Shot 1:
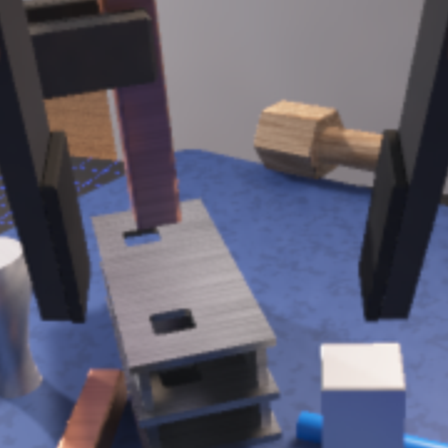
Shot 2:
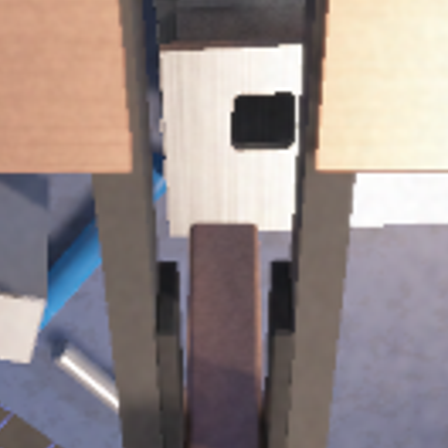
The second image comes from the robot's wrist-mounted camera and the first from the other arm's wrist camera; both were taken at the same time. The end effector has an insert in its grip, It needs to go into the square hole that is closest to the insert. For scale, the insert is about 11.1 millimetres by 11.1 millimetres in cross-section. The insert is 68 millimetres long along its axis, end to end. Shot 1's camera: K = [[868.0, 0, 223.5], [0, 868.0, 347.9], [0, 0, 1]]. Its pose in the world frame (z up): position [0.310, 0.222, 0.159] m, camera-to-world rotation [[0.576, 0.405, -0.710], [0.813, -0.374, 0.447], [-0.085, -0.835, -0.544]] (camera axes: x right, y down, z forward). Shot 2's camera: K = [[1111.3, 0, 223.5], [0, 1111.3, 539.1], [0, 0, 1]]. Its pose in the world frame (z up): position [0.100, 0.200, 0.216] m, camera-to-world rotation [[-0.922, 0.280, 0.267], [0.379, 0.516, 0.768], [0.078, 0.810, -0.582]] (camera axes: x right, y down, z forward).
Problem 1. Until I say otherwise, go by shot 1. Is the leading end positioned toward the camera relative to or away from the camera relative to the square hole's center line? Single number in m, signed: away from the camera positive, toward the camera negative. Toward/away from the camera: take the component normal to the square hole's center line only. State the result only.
-0.0104
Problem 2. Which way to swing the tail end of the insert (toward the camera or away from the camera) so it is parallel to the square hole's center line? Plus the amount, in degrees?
Away, 4.3 degrees
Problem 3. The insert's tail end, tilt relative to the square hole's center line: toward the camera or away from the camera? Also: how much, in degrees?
Toward, 4.3 degrees
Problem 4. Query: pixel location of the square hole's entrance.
[172, 321]
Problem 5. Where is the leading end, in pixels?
[156, 215]
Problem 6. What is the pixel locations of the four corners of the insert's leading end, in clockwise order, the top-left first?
[131, 209], [174, 201], [183, 222], [137, 230]
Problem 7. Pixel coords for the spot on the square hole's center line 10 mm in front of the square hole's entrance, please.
[168, 290]
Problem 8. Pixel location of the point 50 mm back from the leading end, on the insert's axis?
[127, 6]
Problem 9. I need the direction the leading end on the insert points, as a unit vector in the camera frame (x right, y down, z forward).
[0.08, 0.79, 0.61]
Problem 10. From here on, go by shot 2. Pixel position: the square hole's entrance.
[264, 122]
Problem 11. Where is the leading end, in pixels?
[223, 250]
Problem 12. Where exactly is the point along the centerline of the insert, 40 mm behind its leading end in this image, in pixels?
[224, 434]
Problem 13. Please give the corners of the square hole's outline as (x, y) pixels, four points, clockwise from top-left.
[231, 94], [298, 91], [294, 149], [231, 152]
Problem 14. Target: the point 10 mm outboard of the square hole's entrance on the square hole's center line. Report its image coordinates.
[269, 155]
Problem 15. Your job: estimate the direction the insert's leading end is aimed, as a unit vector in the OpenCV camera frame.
[0.00, -0.81, 0.59]
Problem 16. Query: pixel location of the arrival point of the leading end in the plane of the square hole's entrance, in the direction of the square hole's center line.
[208, 118]
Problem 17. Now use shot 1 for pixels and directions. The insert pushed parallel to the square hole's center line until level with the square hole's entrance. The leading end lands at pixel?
[174, 341]
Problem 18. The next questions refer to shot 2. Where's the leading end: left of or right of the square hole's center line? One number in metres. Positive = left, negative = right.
0.0100
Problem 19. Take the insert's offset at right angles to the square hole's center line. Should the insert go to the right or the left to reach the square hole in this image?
The right
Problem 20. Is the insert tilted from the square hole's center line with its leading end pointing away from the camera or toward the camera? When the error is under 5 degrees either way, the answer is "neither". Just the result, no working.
neither
